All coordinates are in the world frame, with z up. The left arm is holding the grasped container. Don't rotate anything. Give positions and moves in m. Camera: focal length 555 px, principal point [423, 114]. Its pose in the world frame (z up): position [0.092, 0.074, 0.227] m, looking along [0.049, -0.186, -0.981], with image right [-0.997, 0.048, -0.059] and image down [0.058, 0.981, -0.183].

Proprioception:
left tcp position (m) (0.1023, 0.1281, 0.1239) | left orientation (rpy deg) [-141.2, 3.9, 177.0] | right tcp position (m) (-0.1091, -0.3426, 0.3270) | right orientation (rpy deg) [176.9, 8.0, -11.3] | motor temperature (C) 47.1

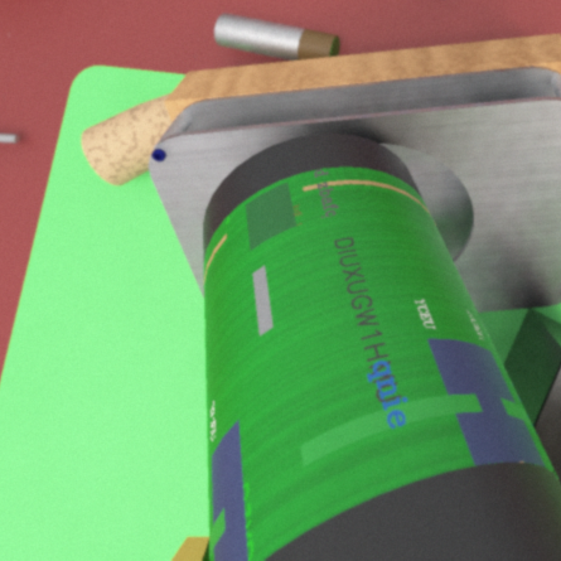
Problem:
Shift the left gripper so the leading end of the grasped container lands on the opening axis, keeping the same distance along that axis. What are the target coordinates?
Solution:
(0.0867, 0.1414, 0.1119)
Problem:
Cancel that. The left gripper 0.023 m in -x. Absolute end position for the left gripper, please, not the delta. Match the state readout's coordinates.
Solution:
(0.0793, 0.1281, 0.1239)
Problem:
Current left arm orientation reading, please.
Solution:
[-141.2, 3.9, 177.0]
